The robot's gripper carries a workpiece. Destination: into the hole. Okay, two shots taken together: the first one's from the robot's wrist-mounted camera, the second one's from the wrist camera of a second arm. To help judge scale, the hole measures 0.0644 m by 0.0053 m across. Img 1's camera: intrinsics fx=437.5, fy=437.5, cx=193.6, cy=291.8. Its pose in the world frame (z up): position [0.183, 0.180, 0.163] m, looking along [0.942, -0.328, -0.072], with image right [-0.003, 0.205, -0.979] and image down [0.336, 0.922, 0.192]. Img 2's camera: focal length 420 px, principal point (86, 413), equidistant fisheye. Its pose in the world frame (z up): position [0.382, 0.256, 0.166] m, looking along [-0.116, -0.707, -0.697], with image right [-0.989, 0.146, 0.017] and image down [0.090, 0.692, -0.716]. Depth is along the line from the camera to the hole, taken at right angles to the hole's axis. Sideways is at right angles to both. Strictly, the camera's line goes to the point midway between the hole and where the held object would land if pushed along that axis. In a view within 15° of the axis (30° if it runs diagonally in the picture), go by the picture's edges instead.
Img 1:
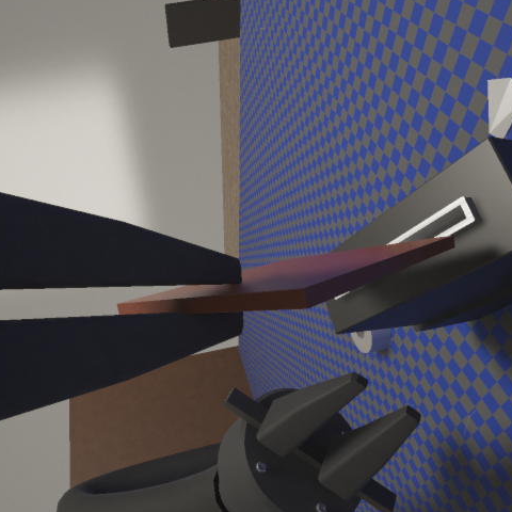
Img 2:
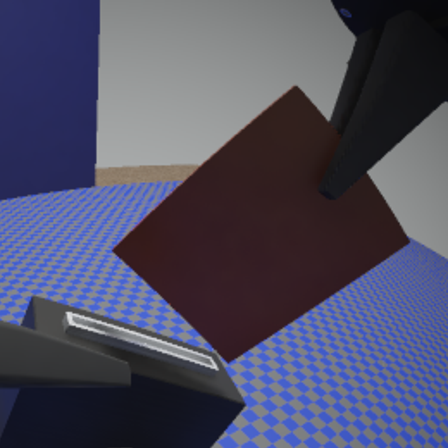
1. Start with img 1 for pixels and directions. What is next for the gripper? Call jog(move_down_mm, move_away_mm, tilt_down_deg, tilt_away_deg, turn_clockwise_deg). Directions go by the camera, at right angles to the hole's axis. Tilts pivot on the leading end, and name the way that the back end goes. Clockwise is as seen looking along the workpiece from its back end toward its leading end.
jog(1.0, 1.7, -8, 18, -21)
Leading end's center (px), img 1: (358, 254)
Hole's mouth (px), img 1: (388, 256)
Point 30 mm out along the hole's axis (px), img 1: (329, 257)
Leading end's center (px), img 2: (174, 307)
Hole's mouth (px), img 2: (148, 341)
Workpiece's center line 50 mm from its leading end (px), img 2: (279, 225)
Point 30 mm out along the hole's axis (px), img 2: (186, 277)
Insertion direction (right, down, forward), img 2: [-0.39, 0.70, 0.60]
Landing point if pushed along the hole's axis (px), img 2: (152, 343)
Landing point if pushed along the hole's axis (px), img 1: (392, 253)
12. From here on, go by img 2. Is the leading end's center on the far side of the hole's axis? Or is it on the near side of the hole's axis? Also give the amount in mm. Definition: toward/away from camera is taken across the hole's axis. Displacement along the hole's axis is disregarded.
Far side, 1.1 mm
